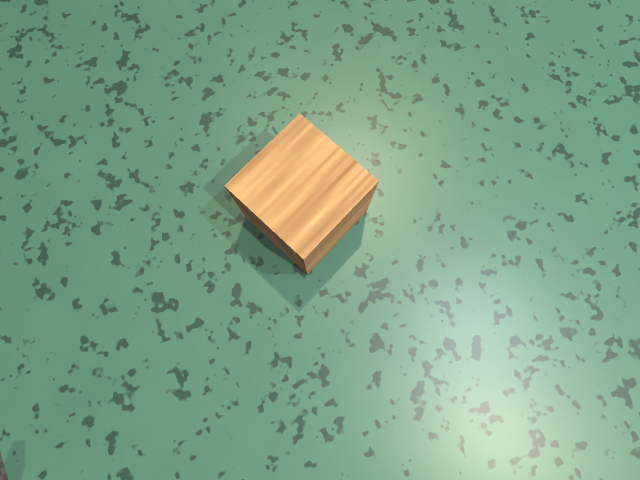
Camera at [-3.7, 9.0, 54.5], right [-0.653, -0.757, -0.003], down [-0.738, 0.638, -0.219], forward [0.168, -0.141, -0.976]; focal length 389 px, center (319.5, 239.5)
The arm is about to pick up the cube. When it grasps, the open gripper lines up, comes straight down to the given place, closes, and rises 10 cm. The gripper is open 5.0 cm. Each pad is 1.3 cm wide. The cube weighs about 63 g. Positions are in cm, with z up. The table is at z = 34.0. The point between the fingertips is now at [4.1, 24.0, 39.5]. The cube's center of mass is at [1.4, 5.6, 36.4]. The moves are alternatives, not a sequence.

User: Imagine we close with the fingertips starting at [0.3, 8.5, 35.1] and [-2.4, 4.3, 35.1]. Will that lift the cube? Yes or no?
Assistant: No

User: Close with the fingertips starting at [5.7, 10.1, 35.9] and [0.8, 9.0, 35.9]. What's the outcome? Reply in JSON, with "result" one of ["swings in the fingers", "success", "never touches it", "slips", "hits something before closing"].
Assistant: {"result": "never touches it"}
